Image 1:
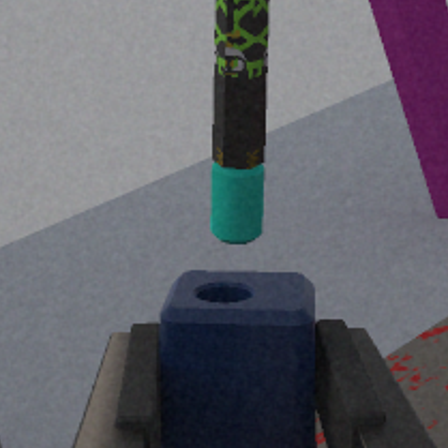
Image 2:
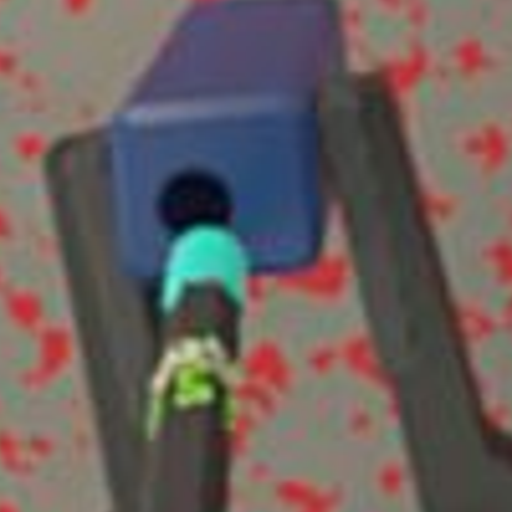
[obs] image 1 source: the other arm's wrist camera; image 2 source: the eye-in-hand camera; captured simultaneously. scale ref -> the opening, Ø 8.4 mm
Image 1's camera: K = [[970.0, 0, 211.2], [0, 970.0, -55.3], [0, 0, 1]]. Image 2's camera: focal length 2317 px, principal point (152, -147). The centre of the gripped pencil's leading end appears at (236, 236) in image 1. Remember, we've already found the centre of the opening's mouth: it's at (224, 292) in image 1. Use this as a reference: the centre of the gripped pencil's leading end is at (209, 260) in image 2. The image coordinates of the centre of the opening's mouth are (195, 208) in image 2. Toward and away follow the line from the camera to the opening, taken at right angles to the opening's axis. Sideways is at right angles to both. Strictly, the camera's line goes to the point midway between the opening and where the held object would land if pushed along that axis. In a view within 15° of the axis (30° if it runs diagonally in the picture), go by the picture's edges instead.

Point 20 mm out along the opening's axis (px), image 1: (222, 159)
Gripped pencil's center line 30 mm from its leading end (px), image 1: (241, 38)
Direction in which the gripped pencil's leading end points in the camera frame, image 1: [-0.02, 0.99, 0.13]
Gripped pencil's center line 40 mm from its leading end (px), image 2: (190, 449)
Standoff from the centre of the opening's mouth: 9.3 mm
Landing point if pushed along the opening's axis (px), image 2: (218, 235)
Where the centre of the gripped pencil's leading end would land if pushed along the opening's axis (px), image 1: (237, 299)
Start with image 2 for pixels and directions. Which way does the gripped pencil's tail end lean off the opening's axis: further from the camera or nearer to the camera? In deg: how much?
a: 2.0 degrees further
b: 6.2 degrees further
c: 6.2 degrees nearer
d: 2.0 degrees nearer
b
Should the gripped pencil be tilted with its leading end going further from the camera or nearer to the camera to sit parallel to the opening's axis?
Further
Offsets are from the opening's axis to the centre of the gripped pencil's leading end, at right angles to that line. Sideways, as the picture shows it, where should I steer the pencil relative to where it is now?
Further left
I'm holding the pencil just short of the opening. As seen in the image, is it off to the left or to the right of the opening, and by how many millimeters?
To the right, 3.5 mm
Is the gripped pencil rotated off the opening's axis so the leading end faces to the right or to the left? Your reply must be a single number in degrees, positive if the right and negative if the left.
-6.4
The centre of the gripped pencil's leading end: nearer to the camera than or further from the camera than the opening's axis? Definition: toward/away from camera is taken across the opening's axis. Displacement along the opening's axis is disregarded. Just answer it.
Further
